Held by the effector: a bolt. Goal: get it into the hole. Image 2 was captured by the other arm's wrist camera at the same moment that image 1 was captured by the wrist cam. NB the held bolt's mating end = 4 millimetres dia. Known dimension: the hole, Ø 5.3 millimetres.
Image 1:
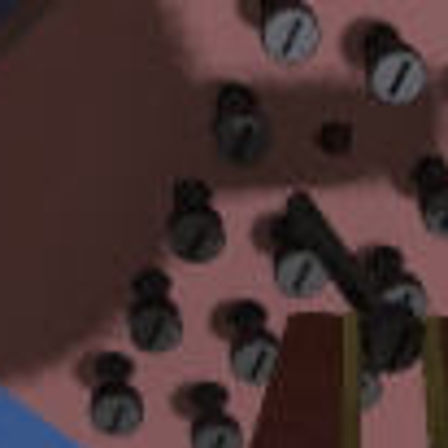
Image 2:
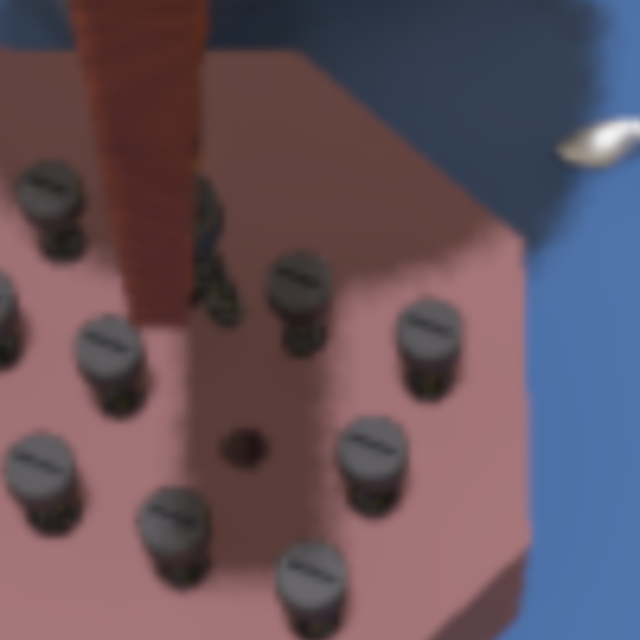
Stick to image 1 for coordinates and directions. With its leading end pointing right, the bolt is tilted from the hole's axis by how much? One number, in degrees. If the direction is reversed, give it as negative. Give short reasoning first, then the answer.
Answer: Leading end at (297, 203)
30 mm back along its center line: (389, 334)
If it were straight, that would be at (332, 328)
The difference has a component of 52.3 px right
At about 9.02 px/mm, that's 52.3 / 9.02 = 5.8 mm
Its rear end leans asin(5.8 / 30) = 11° that way, so its leading end points left
Final answer: -11
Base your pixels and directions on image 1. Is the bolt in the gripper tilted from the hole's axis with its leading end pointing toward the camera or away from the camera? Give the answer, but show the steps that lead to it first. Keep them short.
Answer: Leading end at (297, 203)
30 mm back along its center line: (389, 334)
If it were straight, that would be at (332, 328)
The difference has a component of 27.5 px away from the camera
At about 7.47 px/mm, that's 27.5 / 7.47 = 3.7 mm
Its rear end leans asin(3.7 / 30) = 7° that way, so its leading end points toward the camera
Final answer: toward
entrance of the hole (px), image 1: (335, 140)
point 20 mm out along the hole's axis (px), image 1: (358, 205)
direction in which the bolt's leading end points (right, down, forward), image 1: [-0.41, -0.33, 0.85]
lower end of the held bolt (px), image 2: (227, 313)
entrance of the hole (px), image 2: (245, 446)
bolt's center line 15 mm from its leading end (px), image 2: (206, 268)
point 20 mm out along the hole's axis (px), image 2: (233, 359)
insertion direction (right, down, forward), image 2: [-0.02, 0.52, 0.85]
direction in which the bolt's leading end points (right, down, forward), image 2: [0.04, 0.32, 0.95]
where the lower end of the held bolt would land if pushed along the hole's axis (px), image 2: (238, 387)
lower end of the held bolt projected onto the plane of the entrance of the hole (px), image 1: (282, 149)
